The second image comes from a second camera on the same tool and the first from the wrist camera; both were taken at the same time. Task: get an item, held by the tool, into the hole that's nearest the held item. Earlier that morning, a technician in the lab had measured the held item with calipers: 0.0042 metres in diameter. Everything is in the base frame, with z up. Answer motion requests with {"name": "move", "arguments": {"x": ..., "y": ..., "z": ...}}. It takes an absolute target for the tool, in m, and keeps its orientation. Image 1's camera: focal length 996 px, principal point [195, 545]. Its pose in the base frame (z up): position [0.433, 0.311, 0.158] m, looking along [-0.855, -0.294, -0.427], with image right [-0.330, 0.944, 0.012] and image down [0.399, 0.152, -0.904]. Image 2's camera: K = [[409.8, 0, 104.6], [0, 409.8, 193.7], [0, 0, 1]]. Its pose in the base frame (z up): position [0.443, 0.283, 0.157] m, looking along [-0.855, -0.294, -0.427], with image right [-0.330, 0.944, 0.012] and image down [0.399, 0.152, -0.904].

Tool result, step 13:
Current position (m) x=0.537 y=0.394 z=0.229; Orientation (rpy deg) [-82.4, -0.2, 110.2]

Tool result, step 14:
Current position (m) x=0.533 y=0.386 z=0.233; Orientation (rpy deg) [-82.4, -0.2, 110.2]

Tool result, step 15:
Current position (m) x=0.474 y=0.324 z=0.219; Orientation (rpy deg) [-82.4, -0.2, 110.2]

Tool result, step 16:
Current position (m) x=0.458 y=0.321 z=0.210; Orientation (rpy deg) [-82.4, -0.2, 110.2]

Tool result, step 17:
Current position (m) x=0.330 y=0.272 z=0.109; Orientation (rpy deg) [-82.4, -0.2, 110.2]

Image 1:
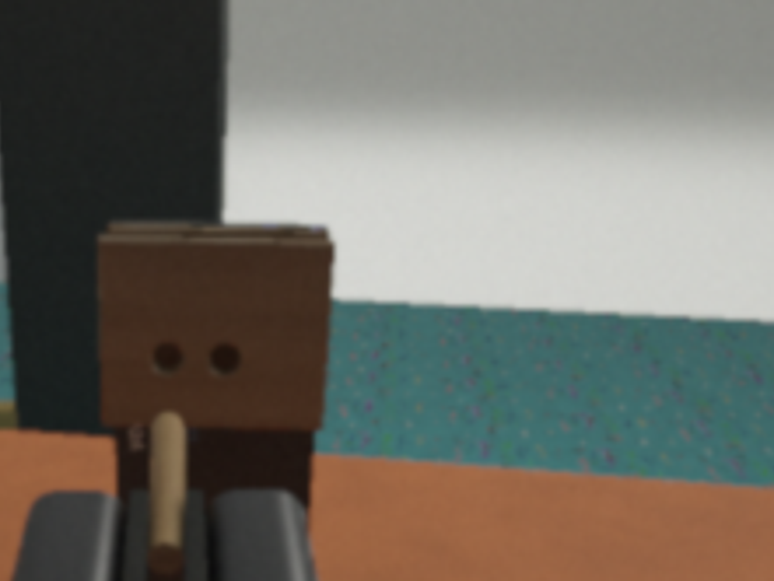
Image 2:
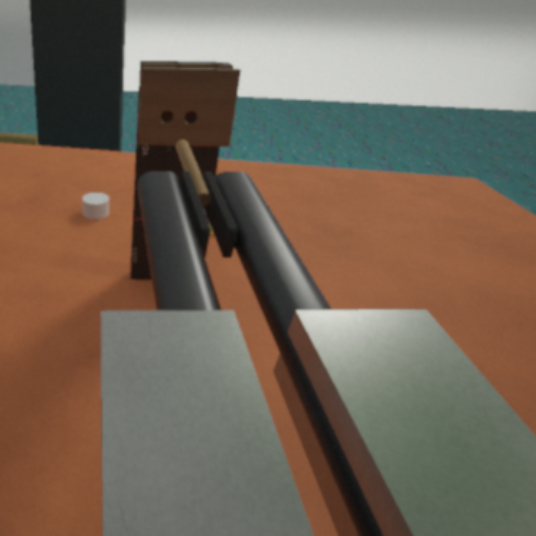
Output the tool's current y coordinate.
0.272
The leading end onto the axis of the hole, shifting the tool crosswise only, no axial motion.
{"name": "move", "arguments": {"x": 0.331, "y": 0.270, "z": 0.111}}
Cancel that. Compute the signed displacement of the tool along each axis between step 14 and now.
x=-0.203 y=-0.114 z=-0.124
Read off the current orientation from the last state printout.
[-82.4, -0.2, 110.2]
